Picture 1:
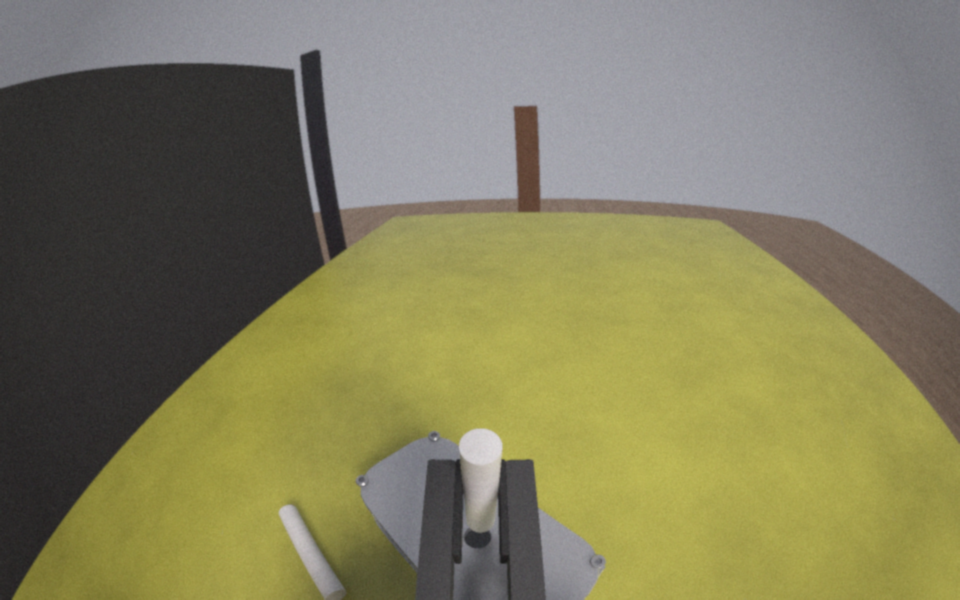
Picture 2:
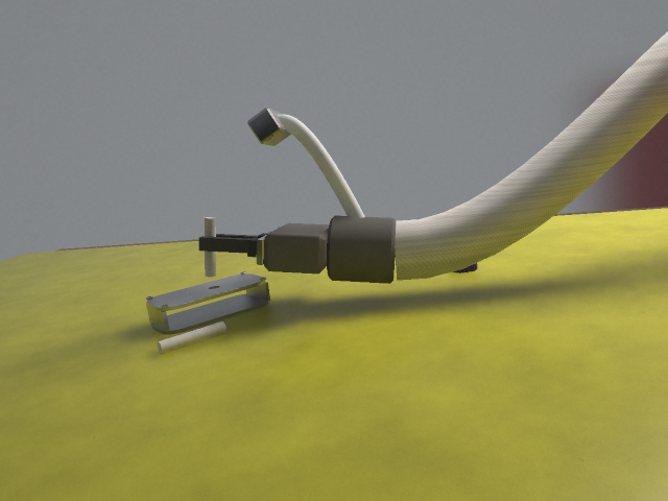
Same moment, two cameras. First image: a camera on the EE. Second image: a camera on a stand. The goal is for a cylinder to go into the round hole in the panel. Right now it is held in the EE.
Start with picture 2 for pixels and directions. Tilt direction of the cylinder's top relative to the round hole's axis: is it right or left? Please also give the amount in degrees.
right, 9°
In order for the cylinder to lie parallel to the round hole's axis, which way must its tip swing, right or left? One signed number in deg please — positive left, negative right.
-9
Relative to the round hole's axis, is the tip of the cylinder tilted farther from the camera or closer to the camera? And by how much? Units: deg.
0°
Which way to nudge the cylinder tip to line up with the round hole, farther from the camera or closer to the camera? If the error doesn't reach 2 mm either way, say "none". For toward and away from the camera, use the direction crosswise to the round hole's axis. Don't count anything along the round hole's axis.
closer
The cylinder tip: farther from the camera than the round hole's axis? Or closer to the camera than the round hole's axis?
farther
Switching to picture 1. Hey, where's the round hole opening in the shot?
[477, 536]
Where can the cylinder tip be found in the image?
[480, 519]
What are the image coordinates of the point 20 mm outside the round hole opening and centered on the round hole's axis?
[473, 514]
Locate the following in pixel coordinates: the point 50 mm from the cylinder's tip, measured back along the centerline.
[480, 457]
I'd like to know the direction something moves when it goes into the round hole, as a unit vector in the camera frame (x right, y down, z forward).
[0.06, 0.89, 0.46]
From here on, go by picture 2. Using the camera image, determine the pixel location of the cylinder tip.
[210, 275]
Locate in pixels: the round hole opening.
[214, 287]
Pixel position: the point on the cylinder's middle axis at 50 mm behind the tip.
[210, 223]
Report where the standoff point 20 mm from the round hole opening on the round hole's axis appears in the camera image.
[210, 267]
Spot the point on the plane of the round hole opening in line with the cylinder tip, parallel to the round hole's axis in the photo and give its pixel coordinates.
[212, 287]
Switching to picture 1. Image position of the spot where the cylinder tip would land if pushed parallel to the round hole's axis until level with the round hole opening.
[482, 531]
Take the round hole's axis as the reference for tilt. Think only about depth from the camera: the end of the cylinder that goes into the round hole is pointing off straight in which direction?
Away from the camera
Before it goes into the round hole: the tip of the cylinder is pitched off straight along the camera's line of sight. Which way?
Away from the lens
